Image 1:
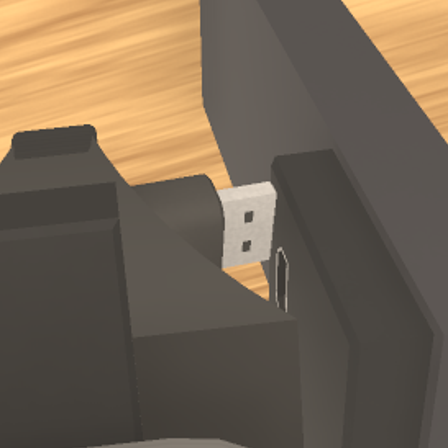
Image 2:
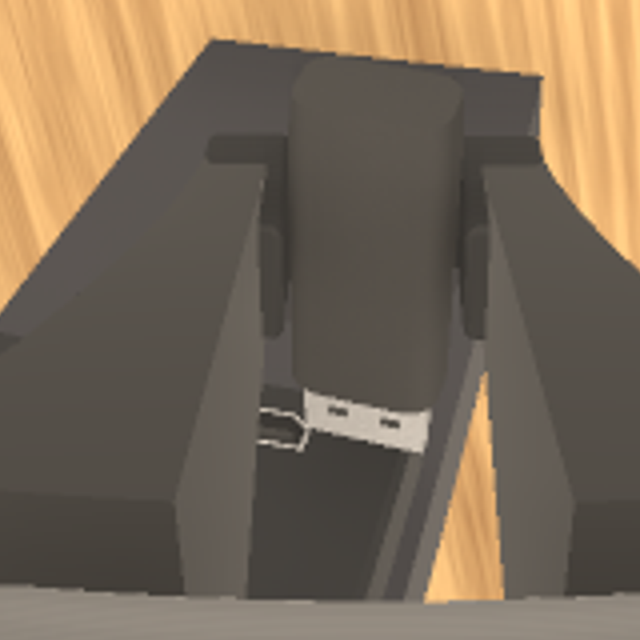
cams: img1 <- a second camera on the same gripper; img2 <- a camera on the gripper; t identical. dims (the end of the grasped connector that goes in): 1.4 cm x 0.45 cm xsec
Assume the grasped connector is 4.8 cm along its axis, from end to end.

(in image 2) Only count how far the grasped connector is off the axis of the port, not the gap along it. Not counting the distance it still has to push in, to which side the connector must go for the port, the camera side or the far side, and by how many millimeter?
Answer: To the far side, 4.0 mm.

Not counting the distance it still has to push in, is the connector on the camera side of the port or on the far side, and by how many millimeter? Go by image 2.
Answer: On the camera side, 4.0 mm.

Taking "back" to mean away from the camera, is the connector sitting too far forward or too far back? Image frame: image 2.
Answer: too far forward

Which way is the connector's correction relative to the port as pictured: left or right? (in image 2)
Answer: Left

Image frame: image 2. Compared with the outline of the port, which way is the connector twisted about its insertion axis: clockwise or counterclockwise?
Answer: It's twisted clockwise.

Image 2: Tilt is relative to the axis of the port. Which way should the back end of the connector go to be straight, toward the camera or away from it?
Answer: Away from the camera, by 6.6°.
